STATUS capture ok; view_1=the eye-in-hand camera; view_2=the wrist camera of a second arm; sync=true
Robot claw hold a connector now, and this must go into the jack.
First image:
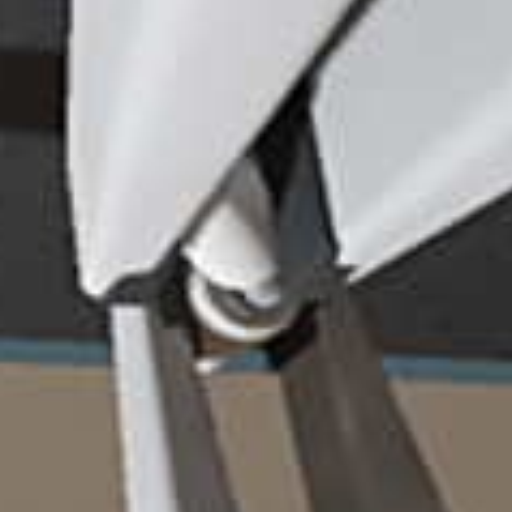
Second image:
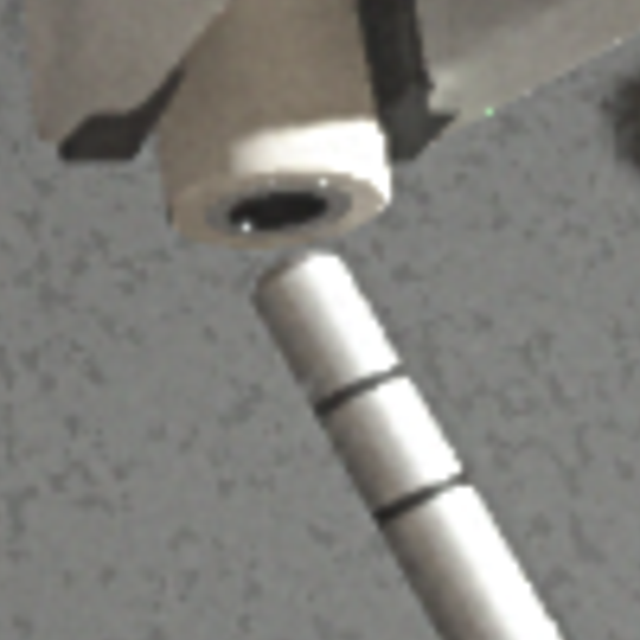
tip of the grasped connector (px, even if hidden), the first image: (266, 283)
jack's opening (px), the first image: (253, 282)
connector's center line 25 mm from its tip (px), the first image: (244, 249)
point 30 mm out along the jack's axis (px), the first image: (321, 231)
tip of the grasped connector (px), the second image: (287, 266)
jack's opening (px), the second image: (277, 210)
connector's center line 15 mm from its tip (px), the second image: (404, 472)
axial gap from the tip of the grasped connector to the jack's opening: 4.5 mm
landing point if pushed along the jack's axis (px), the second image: (277, 203)
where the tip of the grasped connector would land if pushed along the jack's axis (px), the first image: (257, 290)
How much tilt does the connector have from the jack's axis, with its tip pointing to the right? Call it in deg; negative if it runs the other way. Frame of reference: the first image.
22
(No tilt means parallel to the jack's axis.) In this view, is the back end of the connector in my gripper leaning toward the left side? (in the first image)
Yes
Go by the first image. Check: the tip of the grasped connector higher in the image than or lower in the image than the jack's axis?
lower
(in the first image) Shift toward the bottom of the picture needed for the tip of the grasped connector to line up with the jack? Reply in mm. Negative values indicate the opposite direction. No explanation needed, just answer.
-1.1
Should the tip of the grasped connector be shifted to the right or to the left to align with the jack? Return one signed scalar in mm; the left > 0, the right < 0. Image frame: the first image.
0.5
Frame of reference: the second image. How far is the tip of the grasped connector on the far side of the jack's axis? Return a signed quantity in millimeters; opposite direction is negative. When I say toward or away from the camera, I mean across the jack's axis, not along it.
-1.2
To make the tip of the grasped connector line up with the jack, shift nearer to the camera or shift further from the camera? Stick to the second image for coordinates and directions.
further
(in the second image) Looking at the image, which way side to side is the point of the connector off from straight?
Left
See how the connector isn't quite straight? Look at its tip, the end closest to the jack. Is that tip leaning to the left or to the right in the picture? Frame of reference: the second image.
Left
